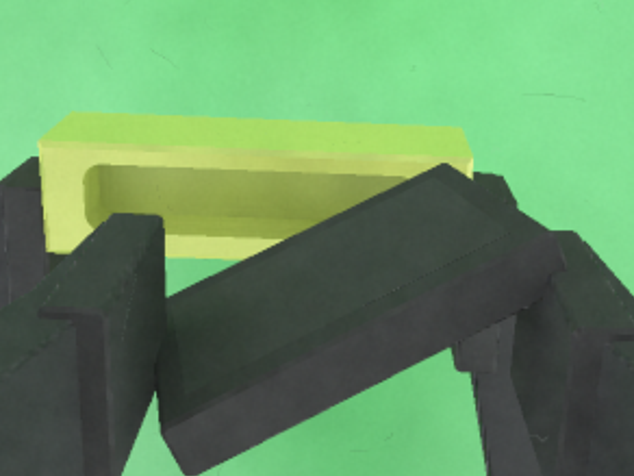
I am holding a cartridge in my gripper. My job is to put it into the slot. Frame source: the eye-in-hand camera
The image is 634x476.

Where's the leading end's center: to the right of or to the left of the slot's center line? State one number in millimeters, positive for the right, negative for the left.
+11
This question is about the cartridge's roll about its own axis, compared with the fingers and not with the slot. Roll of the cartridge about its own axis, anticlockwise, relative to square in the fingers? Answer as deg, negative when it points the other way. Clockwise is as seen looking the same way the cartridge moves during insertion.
+26
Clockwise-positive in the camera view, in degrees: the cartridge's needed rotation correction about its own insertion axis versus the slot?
25°
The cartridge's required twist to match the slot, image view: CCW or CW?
CW
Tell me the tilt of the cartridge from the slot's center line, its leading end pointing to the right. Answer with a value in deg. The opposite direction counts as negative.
-12
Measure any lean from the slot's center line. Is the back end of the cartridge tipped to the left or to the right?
right
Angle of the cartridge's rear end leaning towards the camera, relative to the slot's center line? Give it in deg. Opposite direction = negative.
+7
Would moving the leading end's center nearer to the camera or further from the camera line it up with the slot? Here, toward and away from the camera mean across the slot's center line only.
nearer
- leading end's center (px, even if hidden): [309, 253]
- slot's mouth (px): [250, 204]
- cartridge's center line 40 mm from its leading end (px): [371, 350]
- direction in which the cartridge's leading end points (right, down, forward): [-0.23, -0.27, 0.94]
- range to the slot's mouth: 16.7 cm
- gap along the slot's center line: 14 mm
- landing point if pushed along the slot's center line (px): [312, 223]
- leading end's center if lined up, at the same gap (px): [241, 232]
